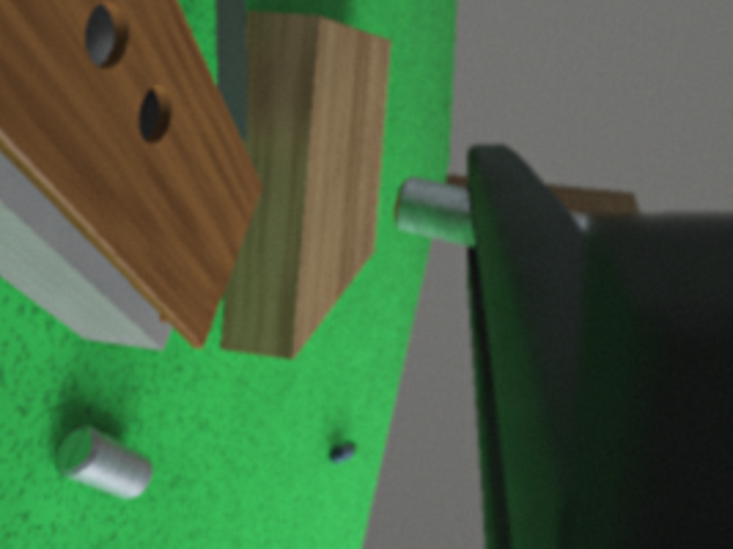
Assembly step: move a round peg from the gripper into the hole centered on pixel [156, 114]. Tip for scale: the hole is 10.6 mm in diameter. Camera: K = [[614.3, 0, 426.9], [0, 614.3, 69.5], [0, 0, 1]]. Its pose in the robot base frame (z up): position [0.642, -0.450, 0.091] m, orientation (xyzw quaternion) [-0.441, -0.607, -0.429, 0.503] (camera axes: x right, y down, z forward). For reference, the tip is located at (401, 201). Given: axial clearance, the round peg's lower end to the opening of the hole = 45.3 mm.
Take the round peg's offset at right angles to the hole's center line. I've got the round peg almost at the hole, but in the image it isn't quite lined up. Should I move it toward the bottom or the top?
top

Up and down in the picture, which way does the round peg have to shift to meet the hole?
Up

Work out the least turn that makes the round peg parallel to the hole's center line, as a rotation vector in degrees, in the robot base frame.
[-6, -7, 0]

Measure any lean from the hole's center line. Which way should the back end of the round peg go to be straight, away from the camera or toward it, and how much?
Away from the camera, 7 degrees.

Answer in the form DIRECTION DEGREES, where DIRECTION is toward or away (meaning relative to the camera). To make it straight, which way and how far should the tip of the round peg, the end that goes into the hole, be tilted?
toward 7

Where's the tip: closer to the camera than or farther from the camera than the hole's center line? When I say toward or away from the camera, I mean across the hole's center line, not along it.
Farther

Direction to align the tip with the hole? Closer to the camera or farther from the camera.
Closer

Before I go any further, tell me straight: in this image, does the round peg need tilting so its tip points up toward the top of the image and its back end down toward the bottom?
No

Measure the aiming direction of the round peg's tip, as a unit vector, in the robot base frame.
[-0.12, 0.11, -0.99]

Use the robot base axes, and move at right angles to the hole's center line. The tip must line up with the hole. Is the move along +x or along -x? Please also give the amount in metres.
-x, 0.0105 m

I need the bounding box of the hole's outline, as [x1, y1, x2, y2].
[138, 85, 171, 144]

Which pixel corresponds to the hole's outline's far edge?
(171, 117)

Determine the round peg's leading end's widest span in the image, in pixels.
42 px

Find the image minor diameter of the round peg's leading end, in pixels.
11 px

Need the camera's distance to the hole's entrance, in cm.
12.2 cm

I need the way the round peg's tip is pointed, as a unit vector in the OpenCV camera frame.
[-0.95, -0.17, 0.26]

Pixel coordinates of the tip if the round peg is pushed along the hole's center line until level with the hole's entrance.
(165, 176)

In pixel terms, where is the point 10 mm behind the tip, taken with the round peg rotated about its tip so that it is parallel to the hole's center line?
(456, 207)

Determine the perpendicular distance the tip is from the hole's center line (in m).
0.0130 m
